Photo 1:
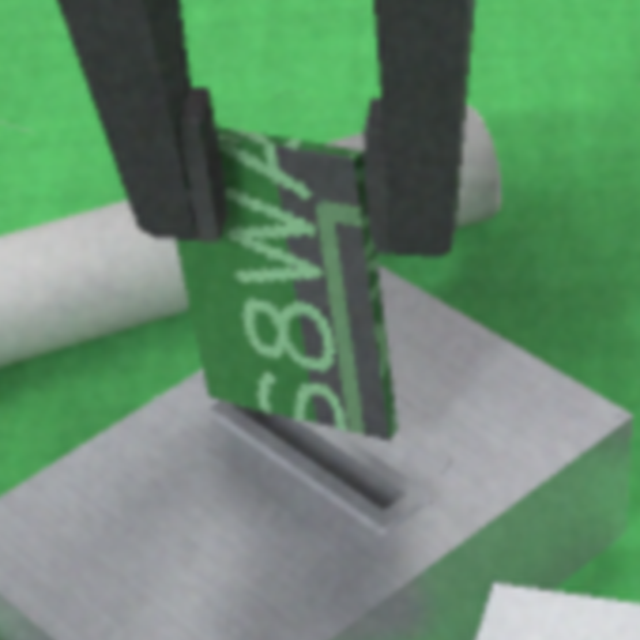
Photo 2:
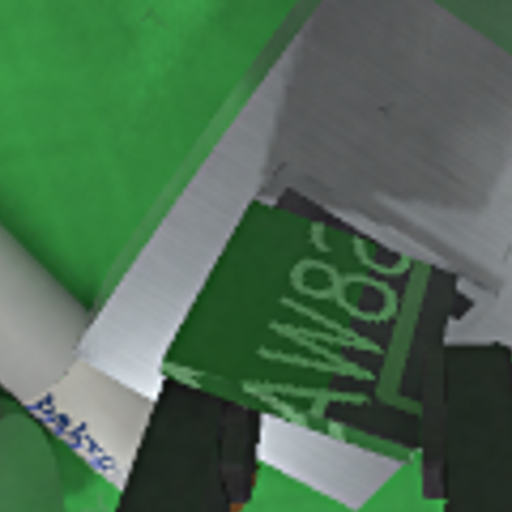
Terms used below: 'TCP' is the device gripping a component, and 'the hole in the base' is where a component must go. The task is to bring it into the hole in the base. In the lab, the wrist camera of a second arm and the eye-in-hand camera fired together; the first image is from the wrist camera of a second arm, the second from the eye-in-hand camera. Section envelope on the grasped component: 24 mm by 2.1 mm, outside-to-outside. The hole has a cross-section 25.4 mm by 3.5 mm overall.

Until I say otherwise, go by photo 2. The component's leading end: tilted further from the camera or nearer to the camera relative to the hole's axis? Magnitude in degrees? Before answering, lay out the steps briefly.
If it were straight, the component would be seen about 36° from end-on
It's seen about 30° from end-on
Its tail end leans 36 - 30 = 6° nearer to the camera, so its leading end points further from the camera
=> 6 deg further
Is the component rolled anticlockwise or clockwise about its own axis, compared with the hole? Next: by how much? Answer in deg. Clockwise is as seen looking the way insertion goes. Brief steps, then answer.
Across its leading end, its midline runs from (249, 205) to (456, 281)
Matched to the hole, that would run from (262, 180) to (441, 305)
So it's rolled about 17° anticlockwise
=> 17 deg anticlockwise
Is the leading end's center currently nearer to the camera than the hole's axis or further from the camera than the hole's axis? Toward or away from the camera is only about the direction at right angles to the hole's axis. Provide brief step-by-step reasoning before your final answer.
Photo 2: leading end at (352, 243), hole at (375, 256)
Photo 1: leading end at (301, 415), hole at (317, 448)
Let g be the gap along the axis, d the offset away from photo 2's camera, and s the offset to the right in photo 2
s ≈ -2.7 mm
In photo 2 it looks -0.9 mm out along the axis: 0.59 g + 0.81 d + 0.01 s = -0.9
In photo 1 it looks 3.9 mm out along the axis: 0.75 g - 0.58 d - 0.32 s = 3.9
Solving: g = 2.1 mm, d = -2.6 mm
=> nearer
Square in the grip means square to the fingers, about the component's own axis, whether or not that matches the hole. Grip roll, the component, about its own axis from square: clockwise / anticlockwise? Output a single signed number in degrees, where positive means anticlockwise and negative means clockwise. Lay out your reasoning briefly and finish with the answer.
Across its leading end, its midline runs from (249, 205) to (456, 281)
Square in the fingers, that would run from (247, 241) to (462, 245)
So it's rolled about 22° clockwise
=> -22
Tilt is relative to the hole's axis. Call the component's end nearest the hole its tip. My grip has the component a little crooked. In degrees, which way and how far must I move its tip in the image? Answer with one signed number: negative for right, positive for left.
5°
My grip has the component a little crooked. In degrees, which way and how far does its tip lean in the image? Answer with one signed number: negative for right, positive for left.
-5°
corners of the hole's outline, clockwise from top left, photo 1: (231, 406), (255, 390), (407, 494), (383, 511)
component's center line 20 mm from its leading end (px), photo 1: (273, 249)
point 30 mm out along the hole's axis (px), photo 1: (283, 213)
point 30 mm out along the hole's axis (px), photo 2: (342, 442)
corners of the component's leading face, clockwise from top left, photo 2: (252, 197), (459, 273), (453, 289), (247, 213)
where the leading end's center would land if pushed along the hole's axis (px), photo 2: (355, 232)
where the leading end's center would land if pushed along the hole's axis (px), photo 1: (303, 429)
